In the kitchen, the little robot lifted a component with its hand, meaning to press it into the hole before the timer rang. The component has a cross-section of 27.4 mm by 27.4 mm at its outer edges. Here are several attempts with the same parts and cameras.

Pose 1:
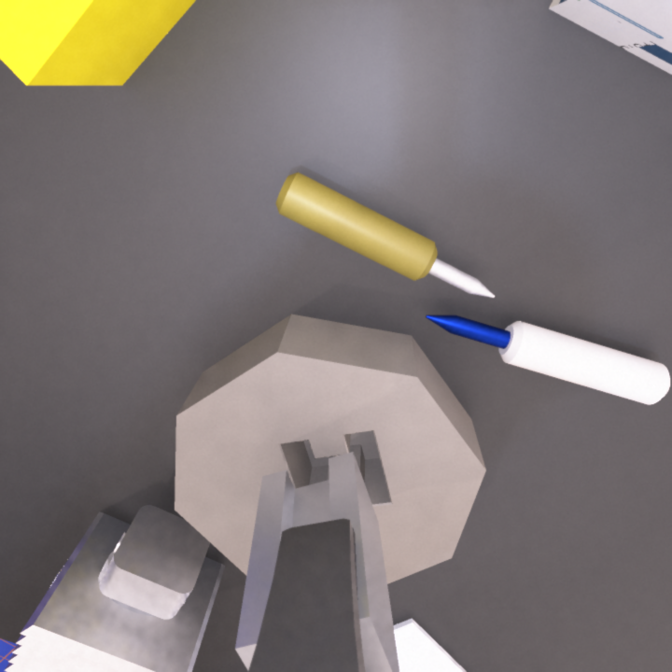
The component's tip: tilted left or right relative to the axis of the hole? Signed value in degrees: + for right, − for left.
-6
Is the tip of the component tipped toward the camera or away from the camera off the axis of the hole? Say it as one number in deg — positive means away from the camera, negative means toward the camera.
3
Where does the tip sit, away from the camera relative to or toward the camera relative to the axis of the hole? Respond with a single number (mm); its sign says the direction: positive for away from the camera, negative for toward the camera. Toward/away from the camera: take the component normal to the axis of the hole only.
1.5
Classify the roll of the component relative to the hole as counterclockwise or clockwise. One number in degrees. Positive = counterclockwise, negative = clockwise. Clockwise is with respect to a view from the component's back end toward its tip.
4
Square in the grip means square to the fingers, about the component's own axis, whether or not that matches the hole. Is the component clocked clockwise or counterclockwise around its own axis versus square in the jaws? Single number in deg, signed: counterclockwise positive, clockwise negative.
4
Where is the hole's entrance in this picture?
[336, 474]
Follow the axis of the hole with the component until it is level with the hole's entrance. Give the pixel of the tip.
[324, 477]

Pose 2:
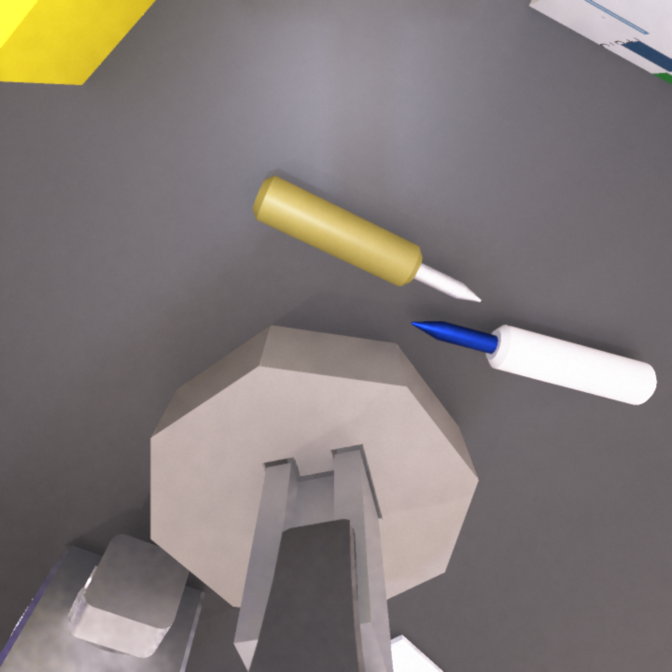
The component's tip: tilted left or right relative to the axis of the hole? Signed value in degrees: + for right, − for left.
0
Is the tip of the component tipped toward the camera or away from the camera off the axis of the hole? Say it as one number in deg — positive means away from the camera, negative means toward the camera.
0
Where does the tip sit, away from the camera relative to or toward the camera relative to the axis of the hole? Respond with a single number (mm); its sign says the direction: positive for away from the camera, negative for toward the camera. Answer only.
0.0
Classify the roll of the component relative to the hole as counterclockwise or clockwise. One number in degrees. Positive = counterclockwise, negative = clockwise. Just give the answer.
0
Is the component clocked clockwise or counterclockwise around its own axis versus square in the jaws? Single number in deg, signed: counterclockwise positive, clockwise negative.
0
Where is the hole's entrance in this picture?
[324, 492]
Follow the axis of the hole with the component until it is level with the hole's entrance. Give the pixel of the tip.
[324, 492]

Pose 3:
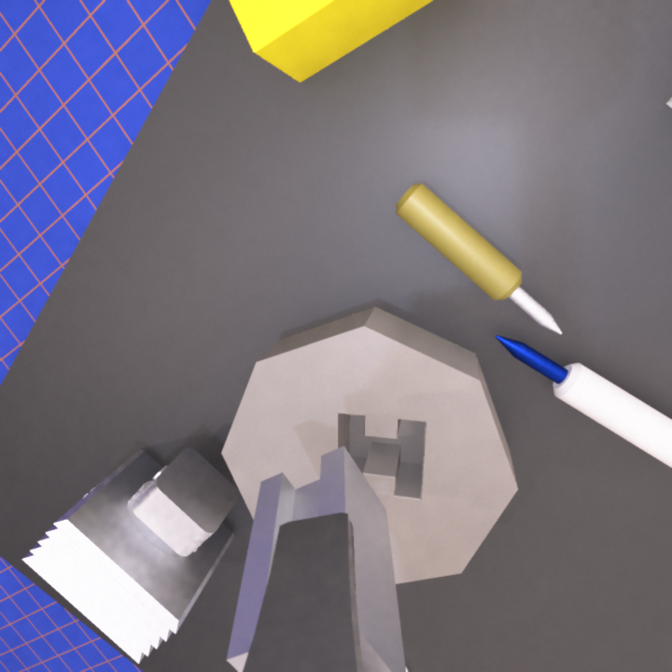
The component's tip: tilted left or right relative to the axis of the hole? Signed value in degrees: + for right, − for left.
-14
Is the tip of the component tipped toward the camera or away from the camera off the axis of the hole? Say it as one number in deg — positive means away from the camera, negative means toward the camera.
-5
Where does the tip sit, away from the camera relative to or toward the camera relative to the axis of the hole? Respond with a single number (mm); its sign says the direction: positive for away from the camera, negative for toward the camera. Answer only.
3.6
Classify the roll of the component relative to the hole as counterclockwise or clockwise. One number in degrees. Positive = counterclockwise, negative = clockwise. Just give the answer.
28
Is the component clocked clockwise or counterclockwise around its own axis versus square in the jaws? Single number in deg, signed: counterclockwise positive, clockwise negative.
15
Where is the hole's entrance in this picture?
[379, 457]
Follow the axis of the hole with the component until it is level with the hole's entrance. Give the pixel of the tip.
[341, 453]

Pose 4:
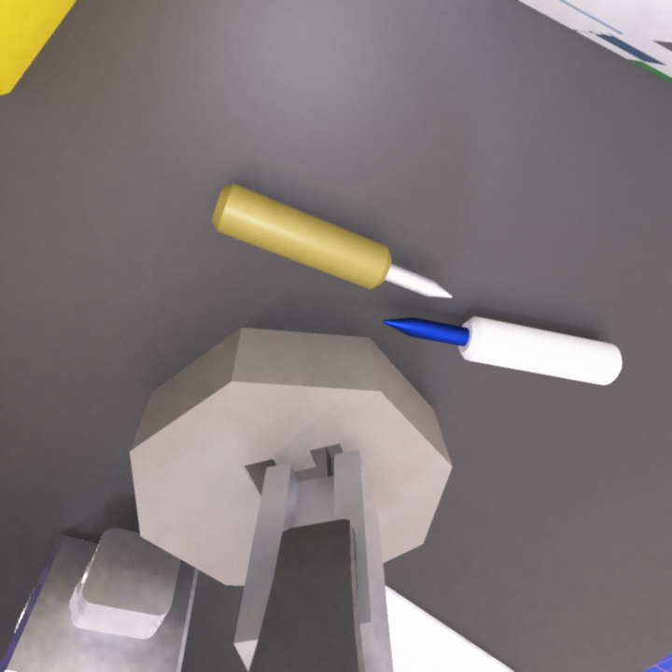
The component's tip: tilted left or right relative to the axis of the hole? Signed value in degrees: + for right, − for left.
3
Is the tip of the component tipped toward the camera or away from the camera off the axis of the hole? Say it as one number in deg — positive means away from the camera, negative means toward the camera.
8
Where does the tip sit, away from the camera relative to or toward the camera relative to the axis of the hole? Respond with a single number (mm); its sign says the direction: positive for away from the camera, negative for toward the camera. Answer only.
-3.1
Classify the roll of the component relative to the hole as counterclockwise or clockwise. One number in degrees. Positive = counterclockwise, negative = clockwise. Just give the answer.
-2
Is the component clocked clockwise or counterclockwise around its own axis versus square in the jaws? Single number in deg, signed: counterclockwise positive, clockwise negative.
0
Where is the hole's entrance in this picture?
[305, 486]
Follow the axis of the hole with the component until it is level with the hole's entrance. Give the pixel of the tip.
[323, 479]

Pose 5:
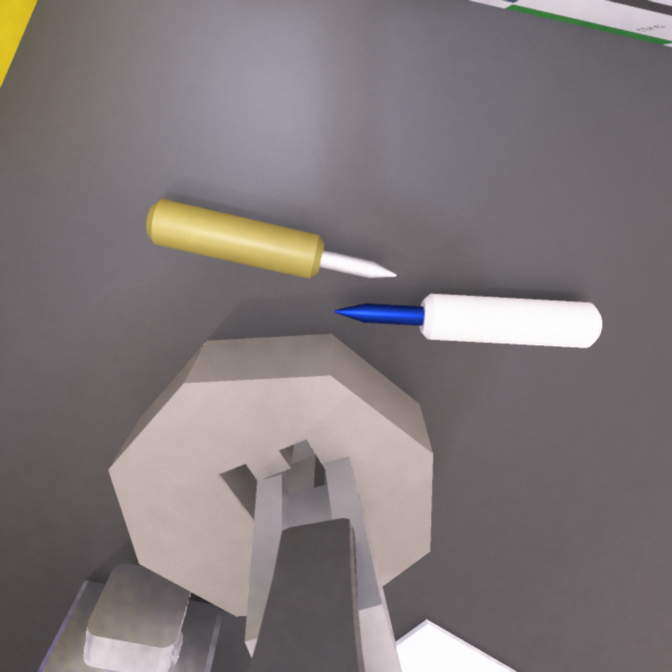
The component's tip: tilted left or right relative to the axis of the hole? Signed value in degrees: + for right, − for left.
-5
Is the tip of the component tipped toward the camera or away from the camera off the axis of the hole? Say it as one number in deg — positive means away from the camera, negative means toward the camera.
7
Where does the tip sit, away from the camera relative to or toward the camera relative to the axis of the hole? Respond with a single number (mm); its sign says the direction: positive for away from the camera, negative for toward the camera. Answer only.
1.6
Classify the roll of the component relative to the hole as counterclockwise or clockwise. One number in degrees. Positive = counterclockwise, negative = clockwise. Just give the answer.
-13
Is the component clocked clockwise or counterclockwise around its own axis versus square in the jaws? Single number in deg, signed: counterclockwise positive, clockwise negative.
0
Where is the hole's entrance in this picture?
[285, 492]
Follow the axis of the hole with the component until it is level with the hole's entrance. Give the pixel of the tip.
[315, 498]

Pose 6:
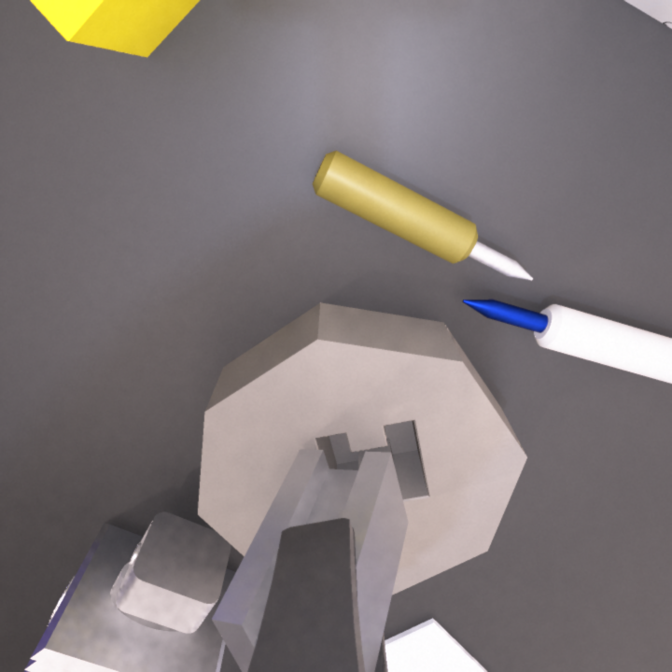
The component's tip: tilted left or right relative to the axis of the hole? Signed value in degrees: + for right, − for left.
18
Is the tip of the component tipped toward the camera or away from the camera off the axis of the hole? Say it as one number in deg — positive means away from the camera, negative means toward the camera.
-5
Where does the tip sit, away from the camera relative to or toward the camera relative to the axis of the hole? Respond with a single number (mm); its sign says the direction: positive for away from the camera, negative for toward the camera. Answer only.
1.5
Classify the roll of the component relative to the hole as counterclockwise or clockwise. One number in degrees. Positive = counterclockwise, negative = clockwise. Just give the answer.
1
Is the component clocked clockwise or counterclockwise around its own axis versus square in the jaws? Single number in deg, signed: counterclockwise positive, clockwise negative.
0
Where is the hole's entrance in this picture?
[373, 468]
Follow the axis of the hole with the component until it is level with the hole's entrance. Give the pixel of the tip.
[354, 474]

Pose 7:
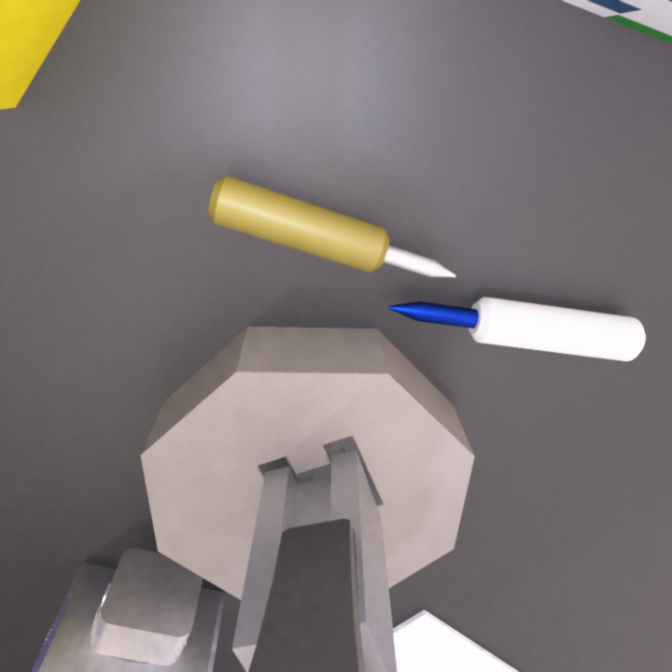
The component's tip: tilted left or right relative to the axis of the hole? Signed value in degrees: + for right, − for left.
3
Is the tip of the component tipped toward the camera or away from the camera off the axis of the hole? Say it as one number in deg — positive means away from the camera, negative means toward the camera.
2
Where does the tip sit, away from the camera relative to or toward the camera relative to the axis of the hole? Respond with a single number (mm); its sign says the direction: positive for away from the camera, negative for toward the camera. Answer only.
2.4
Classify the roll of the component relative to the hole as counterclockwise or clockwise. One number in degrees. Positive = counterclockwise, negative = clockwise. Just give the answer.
-3
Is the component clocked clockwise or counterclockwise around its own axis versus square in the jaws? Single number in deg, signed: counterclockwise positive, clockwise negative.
4
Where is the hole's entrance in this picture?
[322, 486]
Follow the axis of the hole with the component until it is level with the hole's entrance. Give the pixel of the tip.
[324, 492]

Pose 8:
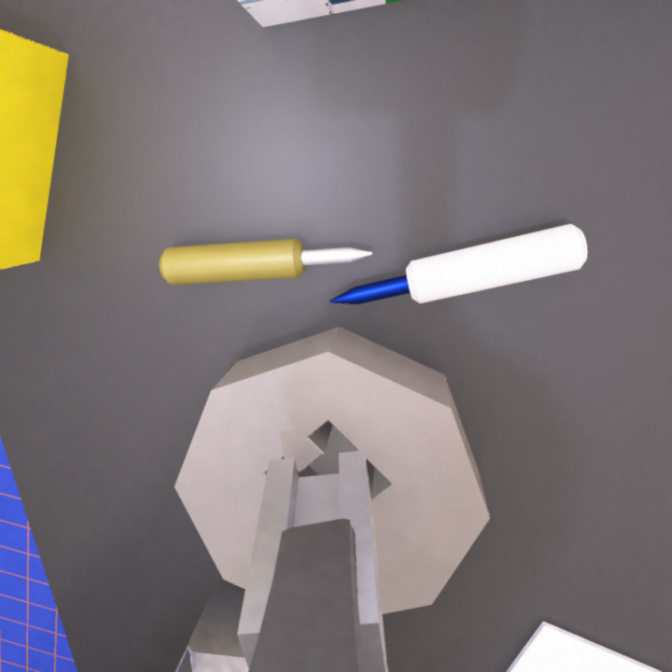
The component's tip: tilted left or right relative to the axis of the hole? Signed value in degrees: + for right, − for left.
-9
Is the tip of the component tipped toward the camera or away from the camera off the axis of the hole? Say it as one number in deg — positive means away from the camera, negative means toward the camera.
-6
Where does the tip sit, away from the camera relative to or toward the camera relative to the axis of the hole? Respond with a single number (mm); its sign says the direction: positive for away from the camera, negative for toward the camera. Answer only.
-2.8
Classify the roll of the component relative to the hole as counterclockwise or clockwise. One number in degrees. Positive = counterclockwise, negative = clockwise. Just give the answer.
-37
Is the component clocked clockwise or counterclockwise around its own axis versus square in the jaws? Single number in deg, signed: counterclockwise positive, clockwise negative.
-6
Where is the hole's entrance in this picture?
[327, 479]
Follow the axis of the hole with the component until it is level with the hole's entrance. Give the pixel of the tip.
[328, 471]
